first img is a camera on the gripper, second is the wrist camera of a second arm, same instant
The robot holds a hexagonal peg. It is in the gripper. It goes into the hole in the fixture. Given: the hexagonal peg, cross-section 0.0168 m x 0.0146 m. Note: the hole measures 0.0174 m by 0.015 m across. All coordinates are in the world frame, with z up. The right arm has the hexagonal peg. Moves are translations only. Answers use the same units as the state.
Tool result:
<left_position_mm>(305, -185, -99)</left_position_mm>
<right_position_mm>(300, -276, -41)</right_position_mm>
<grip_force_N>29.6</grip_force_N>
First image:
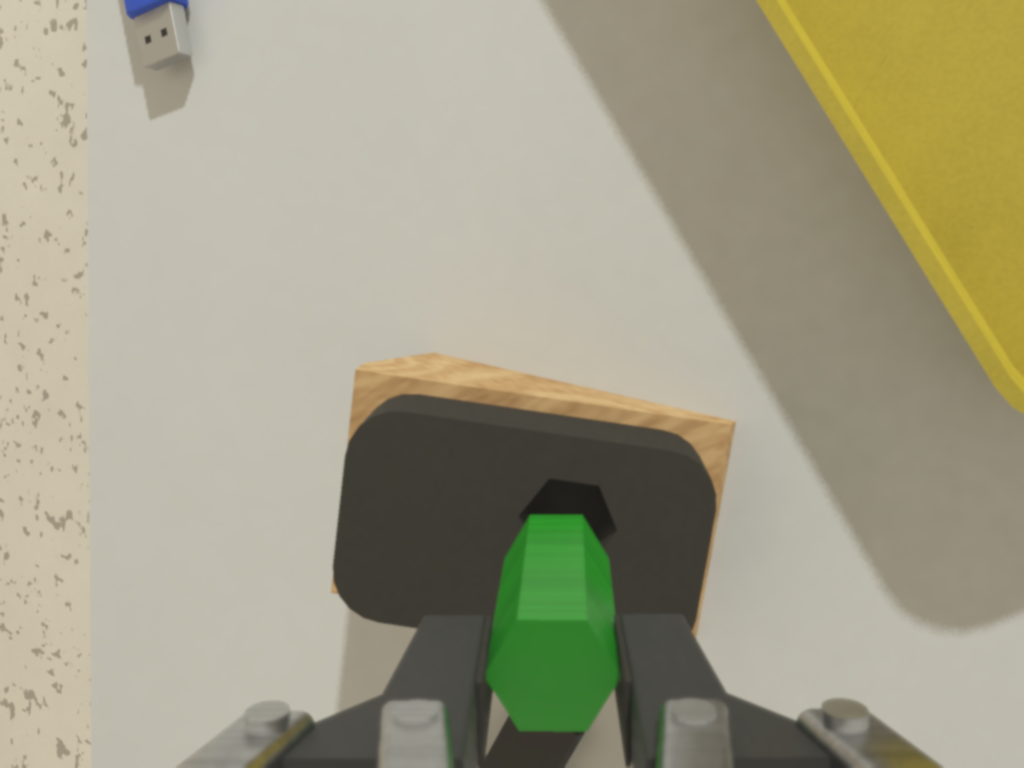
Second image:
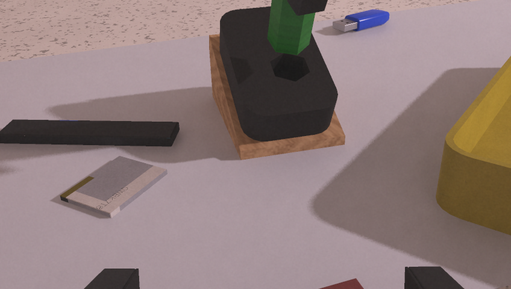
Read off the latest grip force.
29.6 N

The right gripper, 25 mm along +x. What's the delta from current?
(25, 0, 0)
